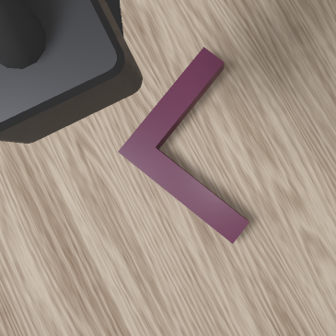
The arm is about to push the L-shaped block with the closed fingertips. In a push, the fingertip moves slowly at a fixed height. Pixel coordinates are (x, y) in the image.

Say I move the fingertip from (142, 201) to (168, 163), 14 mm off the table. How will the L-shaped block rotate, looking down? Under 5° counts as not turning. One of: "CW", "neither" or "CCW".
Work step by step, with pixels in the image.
In the image, it goes mostly up.
The center of mass is at (182, 148).
The push's line passes through the center of mass.
Pushing up, through the center of mass, slides it with almost no turn.
Answer: neither
